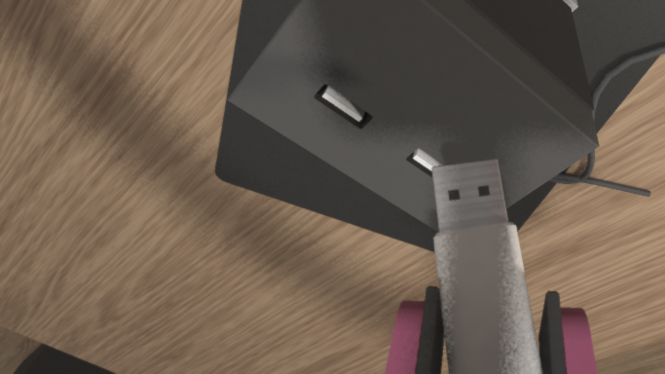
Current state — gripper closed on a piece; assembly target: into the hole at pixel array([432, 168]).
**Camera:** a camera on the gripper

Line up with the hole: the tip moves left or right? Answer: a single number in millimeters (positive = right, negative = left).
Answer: -6.3

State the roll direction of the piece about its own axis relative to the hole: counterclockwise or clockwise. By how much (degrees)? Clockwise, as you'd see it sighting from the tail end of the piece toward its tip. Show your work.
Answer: Across its tip, its midline runs from (431, 169) to (496, 161)
Matched to the hole, that would run from (439, 162) to (487, 168)
So it's rolled about 41° counterclockwise
So: 41° counterclockwise

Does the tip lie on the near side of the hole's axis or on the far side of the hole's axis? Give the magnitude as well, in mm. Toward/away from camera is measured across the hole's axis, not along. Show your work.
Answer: Tip at (464, 165), hole at (432, 168)
Gap along the axis ≈ 16.2 mm
Pushed straight in, it lands at (470, 112)
Its miss has a component of 60.3 px to the near side
Scale that way ≈ 3.42 px/mm
Offset = 60.3 / 3.42 = 17.6 mm
So: 17.6 mm to the near side

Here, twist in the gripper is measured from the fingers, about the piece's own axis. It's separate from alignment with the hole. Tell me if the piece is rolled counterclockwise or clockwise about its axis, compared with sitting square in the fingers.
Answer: clockwise

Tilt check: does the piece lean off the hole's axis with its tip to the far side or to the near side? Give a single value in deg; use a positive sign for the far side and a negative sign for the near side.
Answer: -29

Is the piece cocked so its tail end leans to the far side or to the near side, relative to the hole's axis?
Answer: far side

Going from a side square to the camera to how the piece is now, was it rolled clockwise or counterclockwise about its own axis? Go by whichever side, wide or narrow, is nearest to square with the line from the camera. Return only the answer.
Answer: clockwise

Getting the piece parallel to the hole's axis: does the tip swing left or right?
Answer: right

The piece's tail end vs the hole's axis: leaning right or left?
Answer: right

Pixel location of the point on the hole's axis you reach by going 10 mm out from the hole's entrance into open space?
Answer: (426, 200)

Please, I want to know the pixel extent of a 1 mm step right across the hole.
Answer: 4.3

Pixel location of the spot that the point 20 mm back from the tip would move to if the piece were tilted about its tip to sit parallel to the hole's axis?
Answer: (453, 256)

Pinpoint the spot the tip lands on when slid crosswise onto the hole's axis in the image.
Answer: (422, 222)
